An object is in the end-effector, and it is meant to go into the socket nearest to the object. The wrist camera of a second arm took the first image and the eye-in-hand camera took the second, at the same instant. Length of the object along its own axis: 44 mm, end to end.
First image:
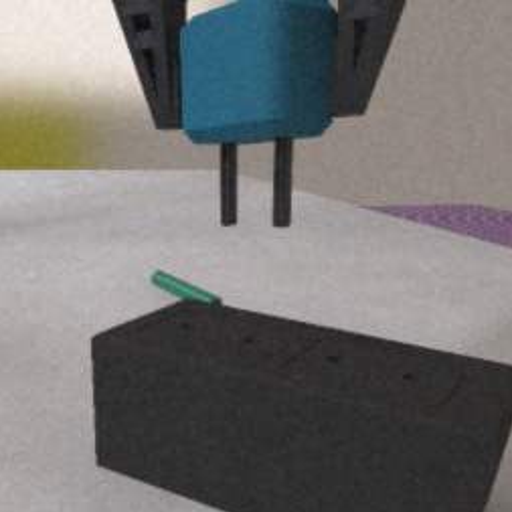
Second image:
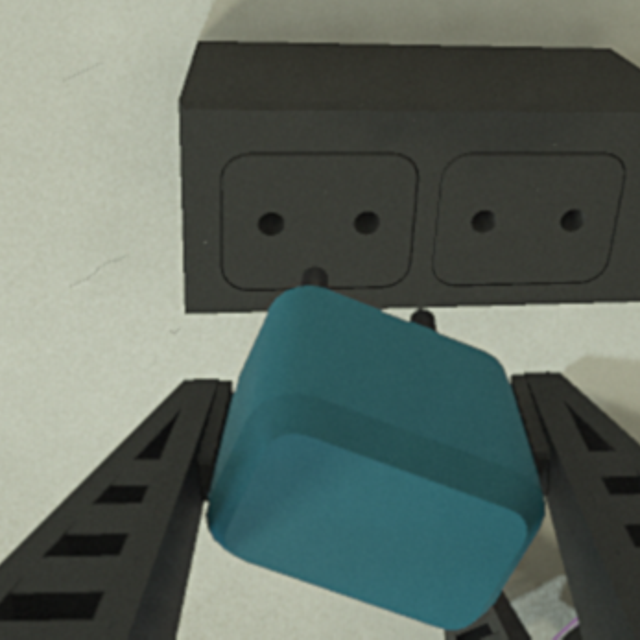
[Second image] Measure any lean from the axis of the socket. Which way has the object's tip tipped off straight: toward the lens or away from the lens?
Away from the lens, by 5°.

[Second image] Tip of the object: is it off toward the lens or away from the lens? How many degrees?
Away from the lens, 5°

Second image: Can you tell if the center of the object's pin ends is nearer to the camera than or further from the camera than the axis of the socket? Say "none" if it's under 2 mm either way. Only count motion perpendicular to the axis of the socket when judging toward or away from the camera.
none

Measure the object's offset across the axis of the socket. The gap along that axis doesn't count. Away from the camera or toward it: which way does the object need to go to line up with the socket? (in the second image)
away

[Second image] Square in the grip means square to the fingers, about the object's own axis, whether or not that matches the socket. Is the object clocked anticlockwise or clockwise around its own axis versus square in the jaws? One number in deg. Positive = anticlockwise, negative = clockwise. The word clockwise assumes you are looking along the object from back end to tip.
-25

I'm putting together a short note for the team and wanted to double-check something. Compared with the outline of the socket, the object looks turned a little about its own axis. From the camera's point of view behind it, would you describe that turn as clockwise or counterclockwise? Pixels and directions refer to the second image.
Clockwise

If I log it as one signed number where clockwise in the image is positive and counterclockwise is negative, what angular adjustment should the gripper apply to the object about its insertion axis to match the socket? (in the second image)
-21°

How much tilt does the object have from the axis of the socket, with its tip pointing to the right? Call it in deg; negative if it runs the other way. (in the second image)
6

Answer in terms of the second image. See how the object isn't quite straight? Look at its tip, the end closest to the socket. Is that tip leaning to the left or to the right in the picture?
Right
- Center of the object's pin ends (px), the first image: (253, 226)
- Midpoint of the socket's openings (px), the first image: (220, 333)
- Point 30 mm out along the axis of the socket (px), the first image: (227, 214)
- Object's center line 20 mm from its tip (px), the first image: (255, 134)
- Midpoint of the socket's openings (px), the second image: (319, 223)
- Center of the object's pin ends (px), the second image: (369, 297)
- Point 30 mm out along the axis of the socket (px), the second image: (332, 322)
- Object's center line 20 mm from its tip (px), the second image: (371, 380)
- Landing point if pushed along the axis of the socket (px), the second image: (350, 211)
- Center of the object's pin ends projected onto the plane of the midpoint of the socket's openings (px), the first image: (244, 335)
